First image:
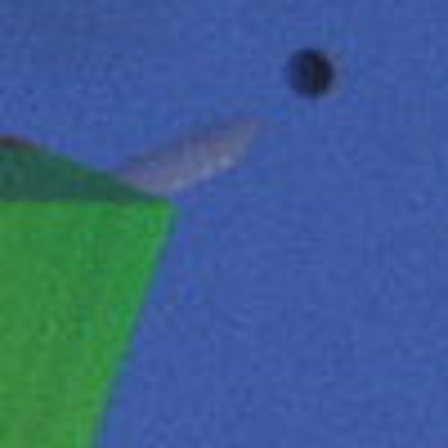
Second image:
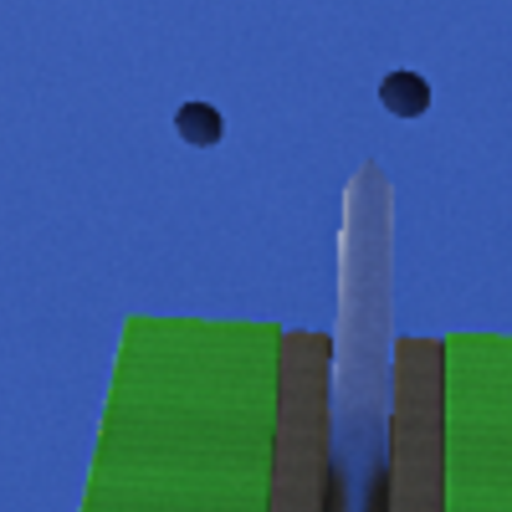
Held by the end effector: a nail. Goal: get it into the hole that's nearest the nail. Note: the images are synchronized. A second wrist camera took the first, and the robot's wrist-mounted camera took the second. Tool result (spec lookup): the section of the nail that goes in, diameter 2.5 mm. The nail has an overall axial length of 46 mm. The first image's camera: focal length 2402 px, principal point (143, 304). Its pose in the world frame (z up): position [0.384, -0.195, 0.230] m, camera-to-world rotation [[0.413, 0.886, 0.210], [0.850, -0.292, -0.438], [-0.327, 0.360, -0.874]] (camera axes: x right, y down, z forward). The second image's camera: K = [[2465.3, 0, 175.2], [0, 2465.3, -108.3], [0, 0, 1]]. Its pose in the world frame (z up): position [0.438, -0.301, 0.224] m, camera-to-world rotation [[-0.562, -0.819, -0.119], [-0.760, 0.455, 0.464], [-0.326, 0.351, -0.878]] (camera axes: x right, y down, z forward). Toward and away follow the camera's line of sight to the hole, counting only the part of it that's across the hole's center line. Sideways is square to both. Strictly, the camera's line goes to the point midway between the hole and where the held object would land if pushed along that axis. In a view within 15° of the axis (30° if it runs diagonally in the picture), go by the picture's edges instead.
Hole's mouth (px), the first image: (308, 73)
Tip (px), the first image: (257, 124)
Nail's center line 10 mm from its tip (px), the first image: (156, 171)
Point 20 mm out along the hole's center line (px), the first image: (200, 185)
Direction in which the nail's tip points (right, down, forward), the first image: [0.54, -0.29, 0.79]
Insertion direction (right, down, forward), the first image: [0.33, -0.36, 0.87]
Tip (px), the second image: (369, 160)
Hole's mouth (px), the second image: (405, 94)
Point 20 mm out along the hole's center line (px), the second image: (304, 269)
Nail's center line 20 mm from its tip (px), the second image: (362, 364)
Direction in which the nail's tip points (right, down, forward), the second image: [0.09, -0.36, 0.93]
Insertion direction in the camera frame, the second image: [0.33, -0.35, 0.88]
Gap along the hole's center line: 9 mm
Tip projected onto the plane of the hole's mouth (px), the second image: (411, 88)
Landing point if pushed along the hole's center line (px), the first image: (302, 78)
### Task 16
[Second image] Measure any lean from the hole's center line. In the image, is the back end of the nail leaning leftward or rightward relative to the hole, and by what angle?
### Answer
Rightward, 12°
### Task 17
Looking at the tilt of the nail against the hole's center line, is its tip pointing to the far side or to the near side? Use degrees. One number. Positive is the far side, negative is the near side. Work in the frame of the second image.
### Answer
7
